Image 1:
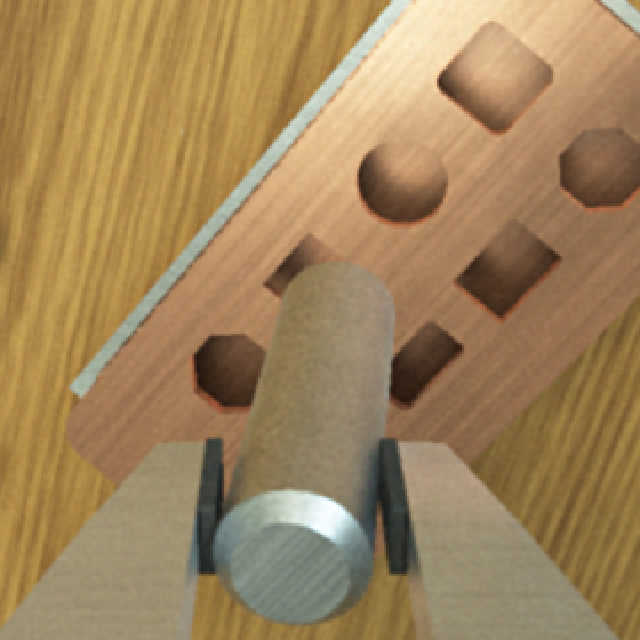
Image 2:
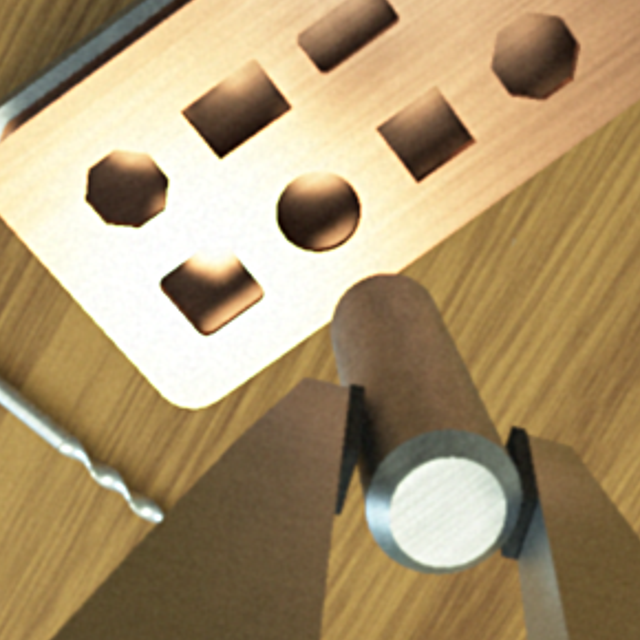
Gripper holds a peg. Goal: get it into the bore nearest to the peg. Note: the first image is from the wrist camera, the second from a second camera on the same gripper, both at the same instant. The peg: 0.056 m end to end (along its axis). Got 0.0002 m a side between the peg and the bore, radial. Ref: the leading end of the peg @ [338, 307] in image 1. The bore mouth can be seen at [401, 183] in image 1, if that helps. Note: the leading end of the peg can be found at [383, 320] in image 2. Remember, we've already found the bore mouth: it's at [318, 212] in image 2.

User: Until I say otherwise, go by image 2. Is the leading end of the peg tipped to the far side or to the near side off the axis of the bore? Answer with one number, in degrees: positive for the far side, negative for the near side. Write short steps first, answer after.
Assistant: Leading end at [383, 320]
50 mm back along its center line: [438, 483]
If it were straight, that would be at [440, 527]
The difference has a component of 41.8 px to the near side
At about 8.67 px/mm, that's 41.8 / 8.67 = 4.8 mm
Its back end leans asin(4.8 / 50) = 6° that way, so its leading end points to the far side
So: 6
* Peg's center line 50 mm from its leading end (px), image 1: [297, 533]
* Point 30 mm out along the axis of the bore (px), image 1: [388, 235]
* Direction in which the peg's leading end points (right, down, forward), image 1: [0.11, -0.36, 0.93]
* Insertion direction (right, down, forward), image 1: [0.15, -0.27, 0.95]
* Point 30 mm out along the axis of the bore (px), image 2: [331, 277]
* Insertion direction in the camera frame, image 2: [-0.14, -0.30, 0.94]
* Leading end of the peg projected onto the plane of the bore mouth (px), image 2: [350, 200]
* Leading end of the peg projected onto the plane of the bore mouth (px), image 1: [372, 202]
